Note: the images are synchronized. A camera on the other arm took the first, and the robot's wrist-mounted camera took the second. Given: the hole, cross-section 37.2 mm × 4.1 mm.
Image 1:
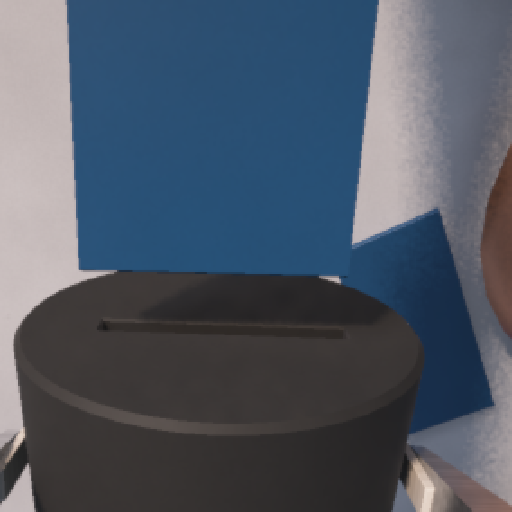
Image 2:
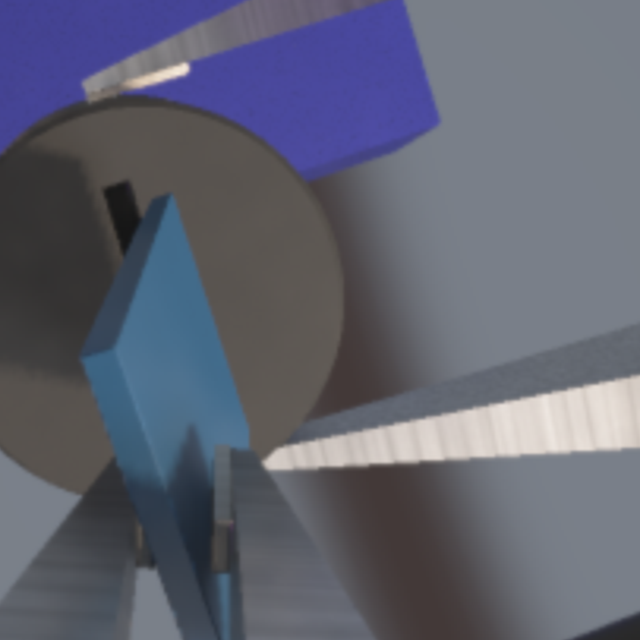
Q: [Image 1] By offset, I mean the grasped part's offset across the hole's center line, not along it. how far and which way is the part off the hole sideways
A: 1.7 mm left
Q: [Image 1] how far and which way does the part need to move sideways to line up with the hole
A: 1.7 mm right
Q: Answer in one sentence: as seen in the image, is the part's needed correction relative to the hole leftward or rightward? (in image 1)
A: Its needed correction is rightward.
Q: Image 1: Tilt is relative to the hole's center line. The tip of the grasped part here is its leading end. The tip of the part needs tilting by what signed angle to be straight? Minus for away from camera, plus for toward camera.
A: -8.0°
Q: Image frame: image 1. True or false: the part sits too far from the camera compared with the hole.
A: False
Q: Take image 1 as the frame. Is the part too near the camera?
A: Yes
